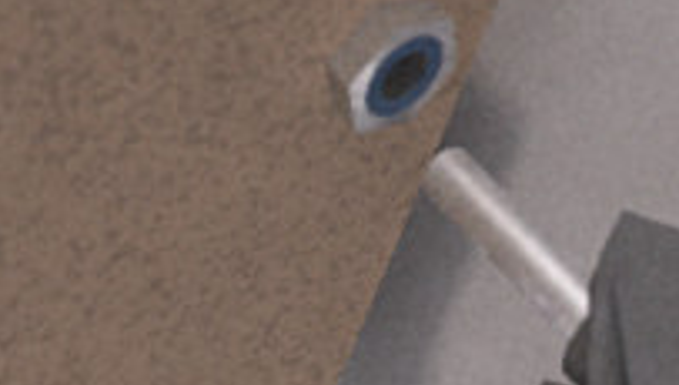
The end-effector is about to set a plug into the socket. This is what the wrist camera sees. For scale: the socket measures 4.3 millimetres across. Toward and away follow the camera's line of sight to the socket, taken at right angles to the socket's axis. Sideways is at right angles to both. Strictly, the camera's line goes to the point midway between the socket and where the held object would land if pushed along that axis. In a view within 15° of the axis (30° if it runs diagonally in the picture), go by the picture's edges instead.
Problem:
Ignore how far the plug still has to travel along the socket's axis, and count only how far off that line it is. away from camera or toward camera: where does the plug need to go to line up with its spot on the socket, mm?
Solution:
toward camera, 7.5 mm
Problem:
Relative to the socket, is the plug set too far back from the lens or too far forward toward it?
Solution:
Too far back from the lens, 7.5 mm.
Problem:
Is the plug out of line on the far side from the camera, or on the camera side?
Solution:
On the far side from the camera, 7.5 mm.
